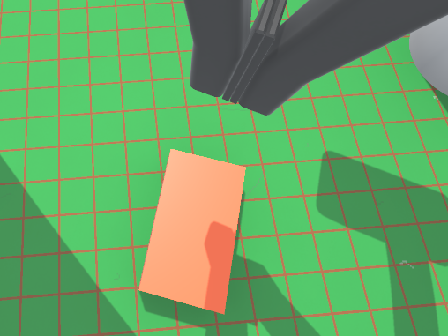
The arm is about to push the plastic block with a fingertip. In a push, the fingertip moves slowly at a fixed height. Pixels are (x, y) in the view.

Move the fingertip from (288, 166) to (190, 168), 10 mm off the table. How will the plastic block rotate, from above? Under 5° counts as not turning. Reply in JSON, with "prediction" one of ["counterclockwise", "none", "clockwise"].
{"prediction": "counterclockwise"}
